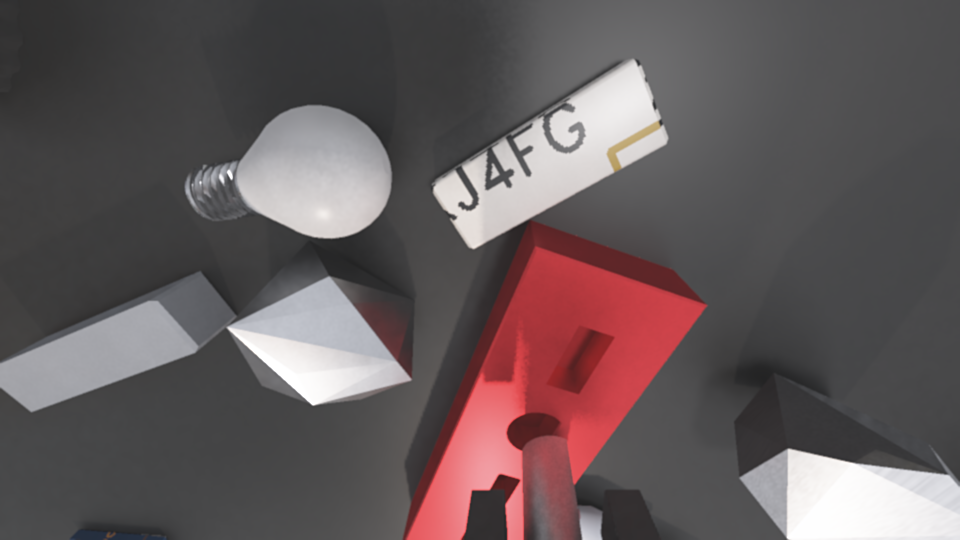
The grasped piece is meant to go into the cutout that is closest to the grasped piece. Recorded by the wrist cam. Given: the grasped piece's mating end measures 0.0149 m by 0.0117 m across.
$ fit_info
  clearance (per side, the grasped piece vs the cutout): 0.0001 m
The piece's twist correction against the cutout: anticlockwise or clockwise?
The twist correction is clockwise.

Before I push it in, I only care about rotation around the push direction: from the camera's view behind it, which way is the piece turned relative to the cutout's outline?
Counterclockwise

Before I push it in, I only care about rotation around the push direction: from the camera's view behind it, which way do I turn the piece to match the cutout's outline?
Clockwise

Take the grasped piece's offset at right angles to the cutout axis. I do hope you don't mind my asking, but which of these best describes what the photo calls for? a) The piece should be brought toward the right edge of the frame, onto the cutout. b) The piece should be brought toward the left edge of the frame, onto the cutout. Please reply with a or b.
b

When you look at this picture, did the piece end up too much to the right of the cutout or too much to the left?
right

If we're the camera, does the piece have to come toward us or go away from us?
toward us

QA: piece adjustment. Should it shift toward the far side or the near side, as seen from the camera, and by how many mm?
Near side, 4.4 mm

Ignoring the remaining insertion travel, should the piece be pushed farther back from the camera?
No.
